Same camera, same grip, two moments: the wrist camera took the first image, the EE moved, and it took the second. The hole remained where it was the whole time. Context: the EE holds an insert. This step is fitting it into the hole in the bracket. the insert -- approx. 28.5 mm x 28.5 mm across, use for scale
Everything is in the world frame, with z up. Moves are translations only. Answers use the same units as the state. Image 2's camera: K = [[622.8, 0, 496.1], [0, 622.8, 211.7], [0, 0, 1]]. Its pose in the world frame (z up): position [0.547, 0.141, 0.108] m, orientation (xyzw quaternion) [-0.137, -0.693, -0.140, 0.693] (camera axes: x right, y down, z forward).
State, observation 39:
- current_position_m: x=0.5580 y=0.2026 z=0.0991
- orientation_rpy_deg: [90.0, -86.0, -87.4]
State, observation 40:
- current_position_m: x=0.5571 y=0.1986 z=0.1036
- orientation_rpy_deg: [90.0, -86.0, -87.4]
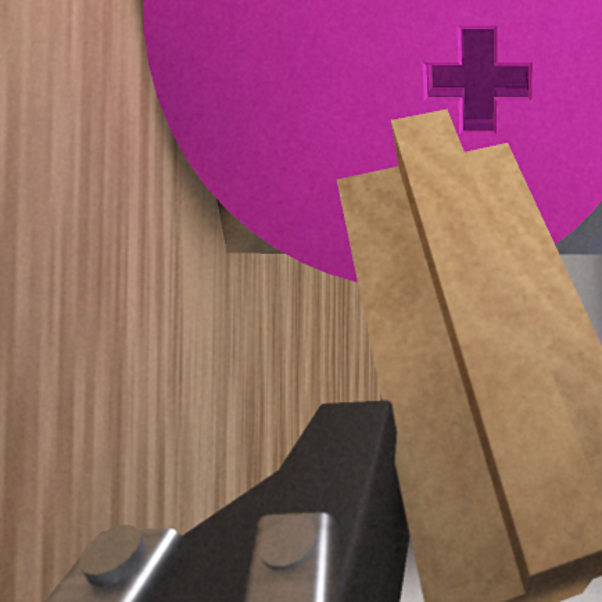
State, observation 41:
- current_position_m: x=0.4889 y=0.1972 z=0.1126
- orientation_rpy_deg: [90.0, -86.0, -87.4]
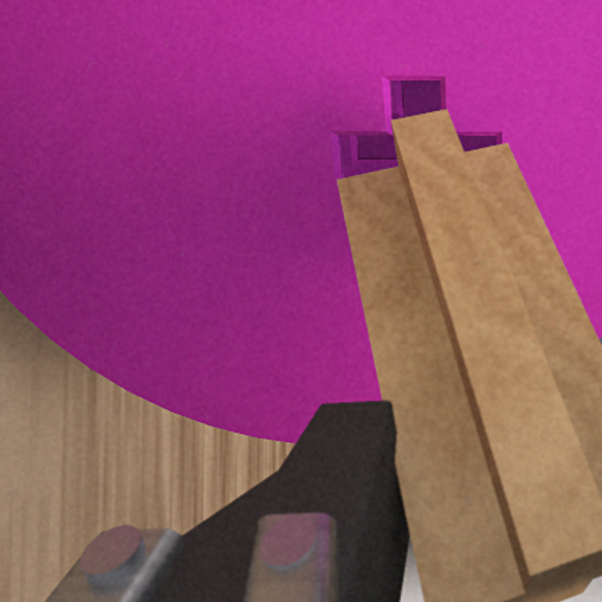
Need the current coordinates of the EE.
x=0.4889 y=0.1972 z=0.1126
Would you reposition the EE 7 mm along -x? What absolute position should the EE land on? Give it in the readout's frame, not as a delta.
x=0.4819 y=0.1972 z=0.1126
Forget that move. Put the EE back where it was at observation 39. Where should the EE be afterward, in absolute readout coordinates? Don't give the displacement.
x=0.5580 y=0.2026 z=0.0991
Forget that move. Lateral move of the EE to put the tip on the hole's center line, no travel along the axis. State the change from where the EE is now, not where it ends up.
x=0.0000 y=0.0001 z=-0.0026
